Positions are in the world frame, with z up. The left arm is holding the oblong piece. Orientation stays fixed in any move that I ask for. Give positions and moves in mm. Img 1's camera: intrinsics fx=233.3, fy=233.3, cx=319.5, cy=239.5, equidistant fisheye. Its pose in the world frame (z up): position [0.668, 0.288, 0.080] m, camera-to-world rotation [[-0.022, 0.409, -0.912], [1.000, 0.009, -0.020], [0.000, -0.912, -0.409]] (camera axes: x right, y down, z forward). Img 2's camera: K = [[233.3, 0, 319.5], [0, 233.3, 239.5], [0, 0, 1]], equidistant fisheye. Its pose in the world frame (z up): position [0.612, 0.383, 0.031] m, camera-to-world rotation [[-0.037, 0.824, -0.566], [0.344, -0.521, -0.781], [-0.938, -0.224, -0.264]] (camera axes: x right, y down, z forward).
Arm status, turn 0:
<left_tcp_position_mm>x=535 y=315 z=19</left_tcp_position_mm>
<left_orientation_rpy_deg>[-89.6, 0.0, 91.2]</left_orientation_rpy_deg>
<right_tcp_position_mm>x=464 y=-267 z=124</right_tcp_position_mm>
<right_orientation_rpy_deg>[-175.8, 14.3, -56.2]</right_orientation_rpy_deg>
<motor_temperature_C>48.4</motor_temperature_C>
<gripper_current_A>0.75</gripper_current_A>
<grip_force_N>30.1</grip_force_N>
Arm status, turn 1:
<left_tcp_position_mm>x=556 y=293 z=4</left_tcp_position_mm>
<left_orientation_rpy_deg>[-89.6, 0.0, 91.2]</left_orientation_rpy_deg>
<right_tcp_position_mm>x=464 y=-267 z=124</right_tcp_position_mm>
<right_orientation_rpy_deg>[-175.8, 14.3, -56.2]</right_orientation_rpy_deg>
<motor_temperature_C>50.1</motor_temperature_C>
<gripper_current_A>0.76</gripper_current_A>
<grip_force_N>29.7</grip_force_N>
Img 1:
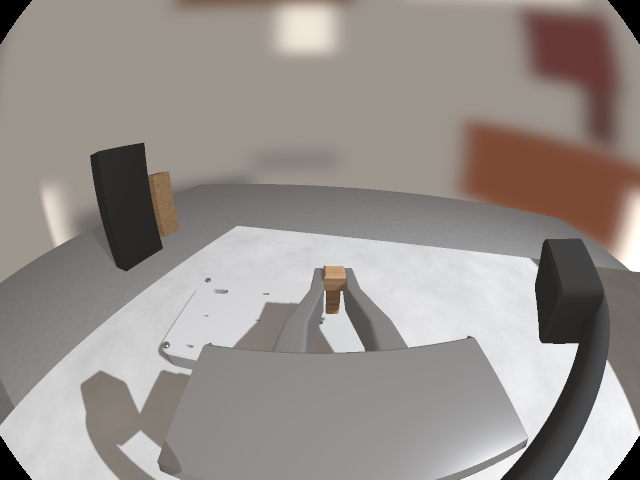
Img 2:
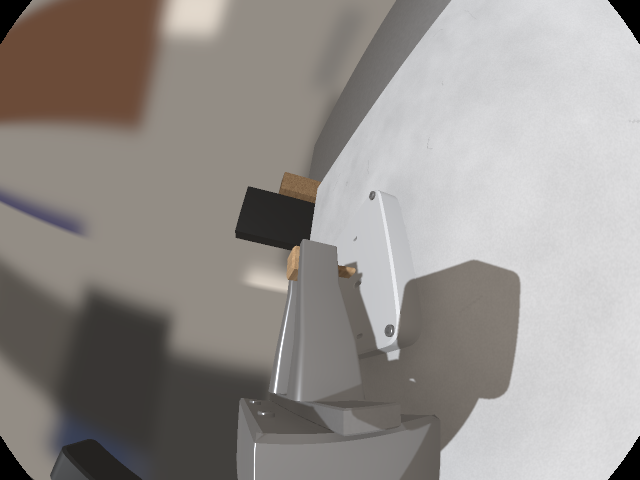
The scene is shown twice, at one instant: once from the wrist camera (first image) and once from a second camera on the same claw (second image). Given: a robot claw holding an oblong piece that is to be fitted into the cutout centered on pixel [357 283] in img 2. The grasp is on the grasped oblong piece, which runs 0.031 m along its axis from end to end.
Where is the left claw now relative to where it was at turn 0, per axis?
x=21 y=-22 z=-15
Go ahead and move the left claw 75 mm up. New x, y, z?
x=556 y=293 z=79
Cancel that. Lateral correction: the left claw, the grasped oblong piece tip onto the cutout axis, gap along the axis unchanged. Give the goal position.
x=556 y=283 z=4
